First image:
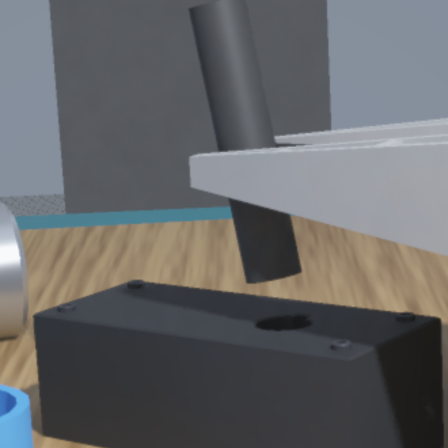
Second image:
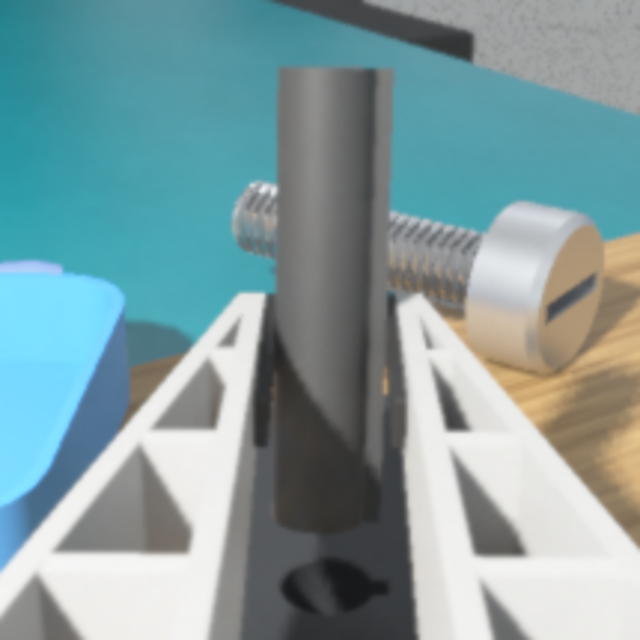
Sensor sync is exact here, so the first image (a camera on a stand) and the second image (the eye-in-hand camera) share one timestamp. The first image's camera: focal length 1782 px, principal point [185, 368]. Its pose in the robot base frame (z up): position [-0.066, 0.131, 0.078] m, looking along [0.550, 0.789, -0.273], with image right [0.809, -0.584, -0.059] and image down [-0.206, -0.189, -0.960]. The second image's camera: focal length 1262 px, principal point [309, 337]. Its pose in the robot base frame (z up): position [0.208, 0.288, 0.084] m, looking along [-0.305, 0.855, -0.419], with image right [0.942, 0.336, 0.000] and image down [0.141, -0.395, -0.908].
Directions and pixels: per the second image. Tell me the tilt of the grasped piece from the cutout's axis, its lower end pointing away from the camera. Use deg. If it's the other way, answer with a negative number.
-11.4

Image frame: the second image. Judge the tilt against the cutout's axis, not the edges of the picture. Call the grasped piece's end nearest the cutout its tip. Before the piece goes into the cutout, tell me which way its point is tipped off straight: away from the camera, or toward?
Toward

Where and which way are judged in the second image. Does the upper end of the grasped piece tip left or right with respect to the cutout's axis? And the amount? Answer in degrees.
right, 0.8°

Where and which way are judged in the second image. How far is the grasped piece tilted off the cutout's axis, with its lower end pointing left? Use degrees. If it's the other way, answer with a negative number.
0.8

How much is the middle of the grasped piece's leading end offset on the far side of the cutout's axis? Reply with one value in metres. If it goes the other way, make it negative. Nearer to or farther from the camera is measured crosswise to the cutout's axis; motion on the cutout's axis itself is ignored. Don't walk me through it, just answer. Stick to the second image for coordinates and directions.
0.0010

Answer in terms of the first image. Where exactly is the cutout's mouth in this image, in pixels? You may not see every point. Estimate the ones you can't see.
[283, 322]

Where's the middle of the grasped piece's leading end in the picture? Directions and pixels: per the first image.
[274, 277]

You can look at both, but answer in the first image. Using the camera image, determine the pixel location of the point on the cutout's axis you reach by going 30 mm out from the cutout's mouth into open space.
[277, 184]

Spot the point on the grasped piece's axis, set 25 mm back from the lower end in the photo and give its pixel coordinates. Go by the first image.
[249, 161]

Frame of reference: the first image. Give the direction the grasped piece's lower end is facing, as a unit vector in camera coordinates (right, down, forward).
[0.21, 0.97, 0.14]

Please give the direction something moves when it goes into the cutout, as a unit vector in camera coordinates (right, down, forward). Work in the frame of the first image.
[0.06, 0.96, 0.27]

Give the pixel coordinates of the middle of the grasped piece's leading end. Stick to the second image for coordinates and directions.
[318, 516]

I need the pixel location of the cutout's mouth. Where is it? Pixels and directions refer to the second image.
[327, 584]

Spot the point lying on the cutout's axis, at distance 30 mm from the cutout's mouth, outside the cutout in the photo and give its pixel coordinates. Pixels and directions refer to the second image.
[329, 387]

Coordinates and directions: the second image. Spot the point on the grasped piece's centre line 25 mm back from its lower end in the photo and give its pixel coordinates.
[322, 333]

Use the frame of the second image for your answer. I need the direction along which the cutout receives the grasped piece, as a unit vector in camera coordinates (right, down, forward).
[0.00, 0.91, 0.42]

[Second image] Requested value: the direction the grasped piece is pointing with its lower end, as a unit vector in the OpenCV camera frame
[-0.02, 0.97, 0.23]

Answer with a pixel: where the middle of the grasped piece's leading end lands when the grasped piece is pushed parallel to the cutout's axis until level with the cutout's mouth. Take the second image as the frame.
[318, 580]

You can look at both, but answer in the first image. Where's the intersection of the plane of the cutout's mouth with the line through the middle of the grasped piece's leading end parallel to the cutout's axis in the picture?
[276, 323]
